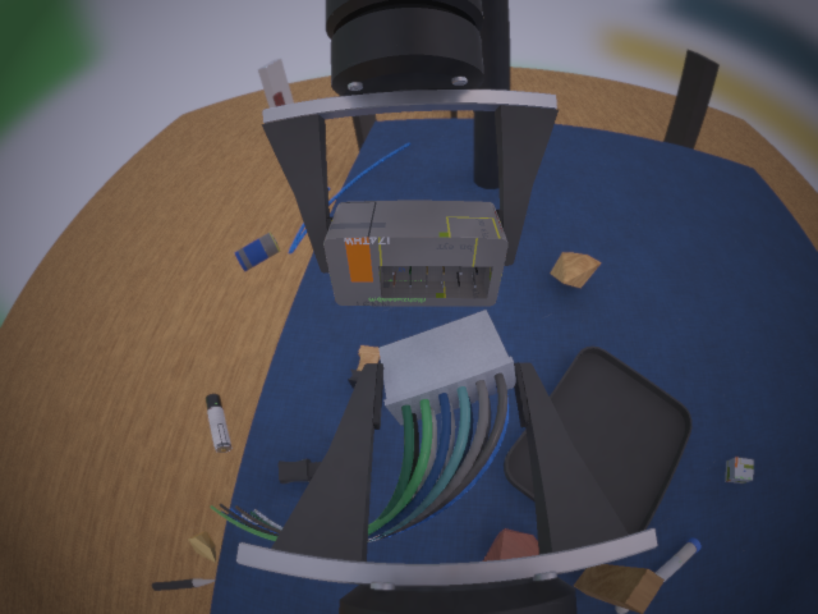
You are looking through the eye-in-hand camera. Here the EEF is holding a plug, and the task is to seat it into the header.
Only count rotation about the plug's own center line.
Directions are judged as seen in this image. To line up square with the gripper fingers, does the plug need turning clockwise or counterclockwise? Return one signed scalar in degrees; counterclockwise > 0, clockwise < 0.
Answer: -17
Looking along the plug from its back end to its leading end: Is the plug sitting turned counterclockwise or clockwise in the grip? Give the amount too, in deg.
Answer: counterclockwise, 17°
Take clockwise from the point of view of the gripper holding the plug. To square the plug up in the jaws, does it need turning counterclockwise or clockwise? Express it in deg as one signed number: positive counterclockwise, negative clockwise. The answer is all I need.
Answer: -17
